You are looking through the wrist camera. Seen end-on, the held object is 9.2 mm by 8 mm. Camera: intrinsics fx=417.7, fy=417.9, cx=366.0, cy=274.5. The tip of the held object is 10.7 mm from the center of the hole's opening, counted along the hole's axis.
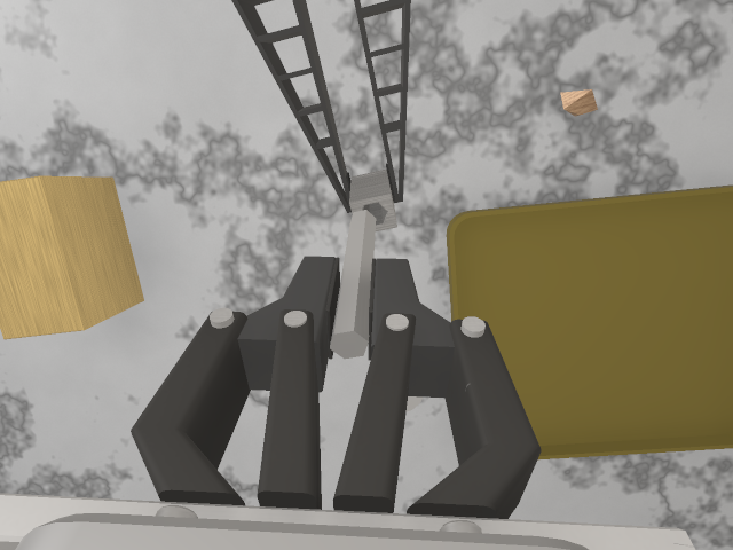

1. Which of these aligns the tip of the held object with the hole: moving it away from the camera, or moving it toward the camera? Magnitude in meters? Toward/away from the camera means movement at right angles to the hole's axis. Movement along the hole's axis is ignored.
Away, 0.003 m
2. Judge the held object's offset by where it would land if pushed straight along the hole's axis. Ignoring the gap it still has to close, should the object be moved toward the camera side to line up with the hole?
No
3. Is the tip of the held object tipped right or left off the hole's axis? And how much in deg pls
Right, 2.9°
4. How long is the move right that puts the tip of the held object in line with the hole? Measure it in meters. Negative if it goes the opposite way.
0.004
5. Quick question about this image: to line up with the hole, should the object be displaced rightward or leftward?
It should be displaced rightward.
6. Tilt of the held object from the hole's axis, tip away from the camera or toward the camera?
Toward
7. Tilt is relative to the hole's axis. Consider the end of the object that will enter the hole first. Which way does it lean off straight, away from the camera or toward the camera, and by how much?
Toward the camera, 1.8°
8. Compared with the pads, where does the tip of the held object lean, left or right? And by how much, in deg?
0.0°
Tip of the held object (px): [363, 221]
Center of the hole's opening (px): [373, 215]
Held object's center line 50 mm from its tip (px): [352, 318]
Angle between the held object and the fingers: 0.0°
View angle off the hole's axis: 25.2°
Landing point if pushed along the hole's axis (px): [363, 208]
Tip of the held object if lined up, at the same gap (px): [374, 228]
